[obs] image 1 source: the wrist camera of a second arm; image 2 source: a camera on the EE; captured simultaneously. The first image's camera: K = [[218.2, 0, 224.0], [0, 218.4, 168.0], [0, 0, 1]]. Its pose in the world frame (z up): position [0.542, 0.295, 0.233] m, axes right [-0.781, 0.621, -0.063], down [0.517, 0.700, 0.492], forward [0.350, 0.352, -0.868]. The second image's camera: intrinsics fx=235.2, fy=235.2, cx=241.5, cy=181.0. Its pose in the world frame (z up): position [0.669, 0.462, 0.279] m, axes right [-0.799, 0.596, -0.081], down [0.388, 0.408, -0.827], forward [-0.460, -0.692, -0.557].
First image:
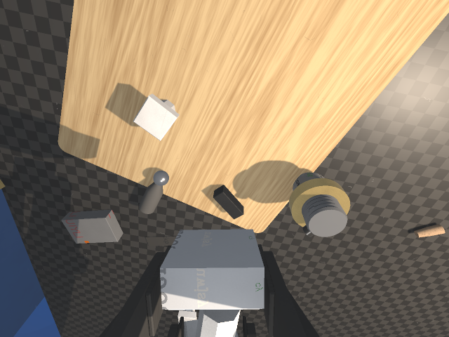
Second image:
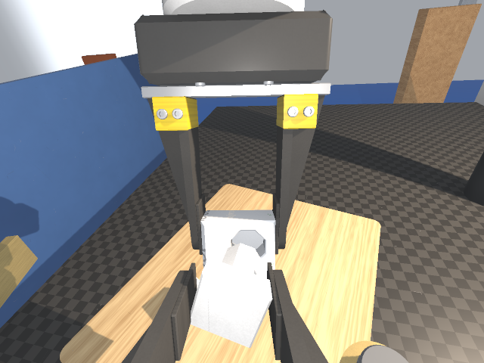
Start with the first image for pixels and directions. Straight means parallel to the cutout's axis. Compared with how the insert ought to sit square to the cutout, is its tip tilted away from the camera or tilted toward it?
Toward it
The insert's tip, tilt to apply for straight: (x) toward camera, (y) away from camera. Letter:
y
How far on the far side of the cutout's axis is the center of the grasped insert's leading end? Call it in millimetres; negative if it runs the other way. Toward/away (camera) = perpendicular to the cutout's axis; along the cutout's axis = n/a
2.3
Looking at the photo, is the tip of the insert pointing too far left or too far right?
It's pointing too far right.
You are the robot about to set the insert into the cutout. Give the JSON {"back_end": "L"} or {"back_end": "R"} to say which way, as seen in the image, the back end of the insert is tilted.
{"back_end": "L"}
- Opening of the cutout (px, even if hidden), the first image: (226, 289)
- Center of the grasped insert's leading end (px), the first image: (220, 304)
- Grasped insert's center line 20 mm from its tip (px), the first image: (215, 333)
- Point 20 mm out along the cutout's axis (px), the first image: (226, 323)
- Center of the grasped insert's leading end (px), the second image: (242, 259)
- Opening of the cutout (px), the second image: (247, 247)
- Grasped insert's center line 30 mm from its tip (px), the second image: (230, 300)
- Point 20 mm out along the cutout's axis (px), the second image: (248, 265)
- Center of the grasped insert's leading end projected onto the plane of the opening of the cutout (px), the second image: (242, 250)
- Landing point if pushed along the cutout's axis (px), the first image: (220, 286)
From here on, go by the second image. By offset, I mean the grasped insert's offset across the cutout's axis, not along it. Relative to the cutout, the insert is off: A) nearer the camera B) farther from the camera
B
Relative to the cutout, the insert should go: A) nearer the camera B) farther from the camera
A
